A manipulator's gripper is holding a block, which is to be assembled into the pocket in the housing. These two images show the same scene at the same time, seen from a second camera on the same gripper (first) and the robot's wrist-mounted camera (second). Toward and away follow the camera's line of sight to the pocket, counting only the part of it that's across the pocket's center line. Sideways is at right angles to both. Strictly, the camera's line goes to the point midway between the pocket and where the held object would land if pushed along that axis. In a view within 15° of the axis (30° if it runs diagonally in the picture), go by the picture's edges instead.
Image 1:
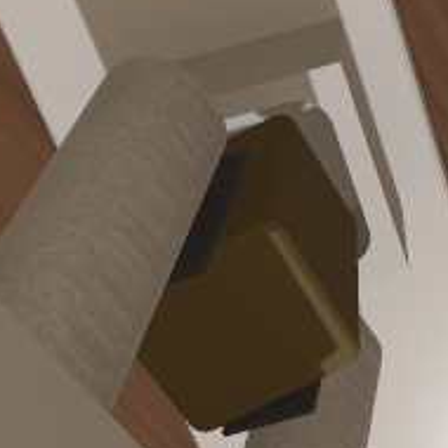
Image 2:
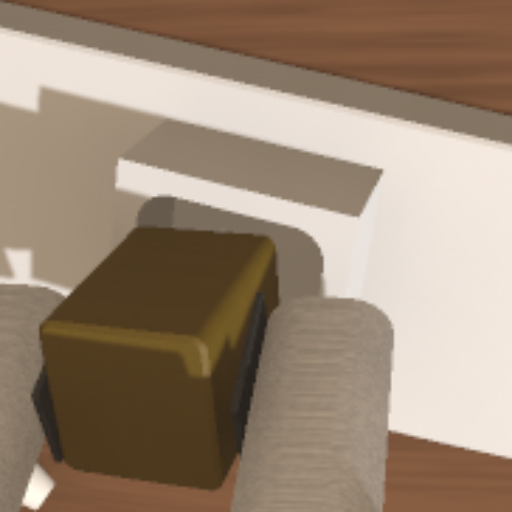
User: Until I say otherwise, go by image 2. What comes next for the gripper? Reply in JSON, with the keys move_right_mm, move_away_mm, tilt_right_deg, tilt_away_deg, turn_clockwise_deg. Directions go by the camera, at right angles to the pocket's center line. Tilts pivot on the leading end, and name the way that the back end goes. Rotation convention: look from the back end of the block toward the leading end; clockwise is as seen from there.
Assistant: {"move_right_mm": 1.3, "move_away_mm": 0.0, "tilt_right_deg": 0, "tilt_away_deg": 0, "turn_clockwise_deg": 11}
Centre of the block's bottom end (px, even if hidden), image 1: [255, 203]
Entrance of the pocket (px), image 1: [255, 206]
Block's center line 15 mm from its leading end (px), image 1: [244, 274]
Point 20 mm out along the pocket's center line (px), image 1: [240, 303]
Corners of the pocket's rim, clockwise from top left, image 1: [118, 149], [322, 92], [379, 257], [191, 314]
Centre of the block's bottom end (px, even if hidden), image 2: [208, 298]
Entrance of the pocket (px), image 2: [221, 299]
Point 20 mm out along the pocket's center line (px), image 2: [162, 383]
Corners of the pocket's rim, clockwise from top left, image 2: [139, 187], [328, 235], [301, 402], [126, 354]
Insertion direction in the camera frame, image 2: [0.09, -0.31, 0.95]
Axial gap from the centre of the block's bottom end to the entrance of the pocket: 1.6 mm
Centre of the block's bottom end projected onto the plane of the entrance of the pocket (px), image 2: [212, 292]
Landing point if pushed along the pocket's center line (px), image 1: [256, 196]
